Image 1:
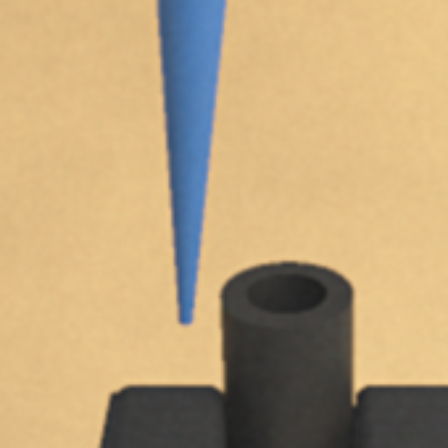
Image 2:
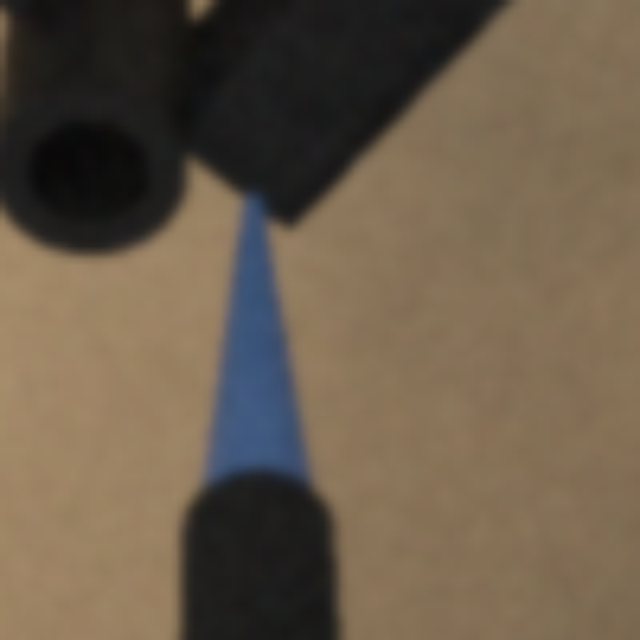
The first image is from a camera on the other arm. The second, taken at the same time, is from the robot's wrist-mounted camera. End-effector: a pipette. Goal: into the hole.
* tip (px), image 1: x=185, y=321
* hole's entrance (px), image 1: x=286, y=293
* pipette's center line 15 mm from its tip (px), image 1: x=188, y=174
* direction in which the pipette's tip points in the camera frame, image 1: [-0.05, 0.89, 0.45]
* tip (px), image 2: x=252, y=204
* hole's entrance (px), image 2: x=88, y=172
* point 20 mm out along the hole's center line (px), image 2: x=76, y=357
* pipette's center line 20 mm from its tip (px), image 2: x=255, y=361
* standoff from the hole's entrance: 0 mm
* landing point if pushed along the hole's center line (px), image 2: x=252, y=202
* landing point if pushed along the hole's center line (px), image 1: x=185, y=323
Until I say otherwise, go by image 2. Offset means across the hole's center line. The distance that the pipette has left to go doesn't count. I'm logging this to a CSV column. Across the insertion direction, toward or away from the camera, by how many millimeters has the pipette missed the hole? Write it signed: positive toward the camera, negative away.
-2
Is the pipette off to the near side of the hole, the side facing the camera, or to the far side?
far
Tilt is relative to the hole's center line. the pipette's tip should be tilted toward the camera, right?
yes
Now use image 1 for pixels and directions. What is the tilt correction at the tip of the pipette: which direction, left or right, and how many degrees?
Right, 4°
